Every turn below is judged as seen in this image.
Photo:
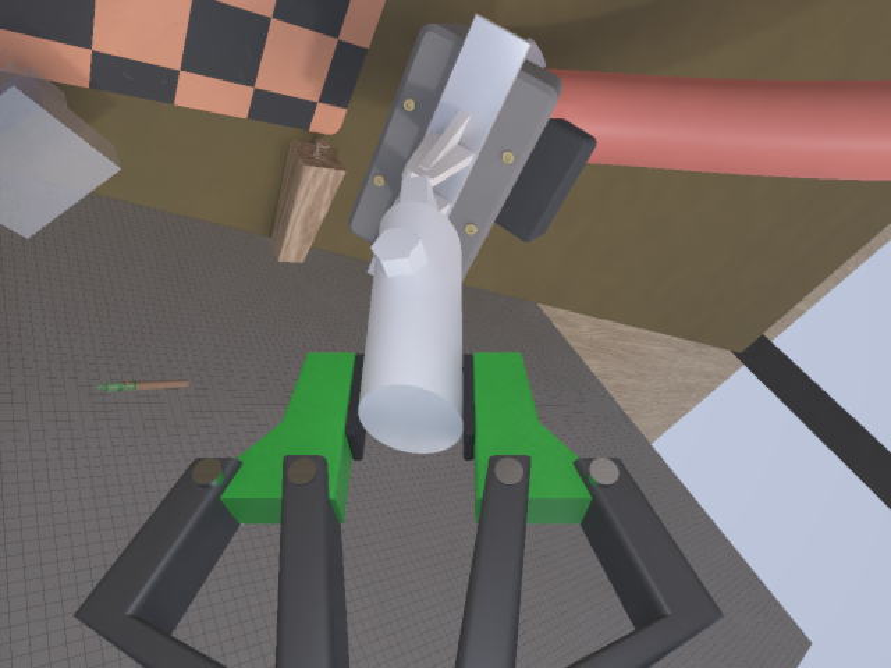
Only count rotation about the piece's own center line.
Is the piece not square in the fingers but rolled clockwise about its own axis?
no
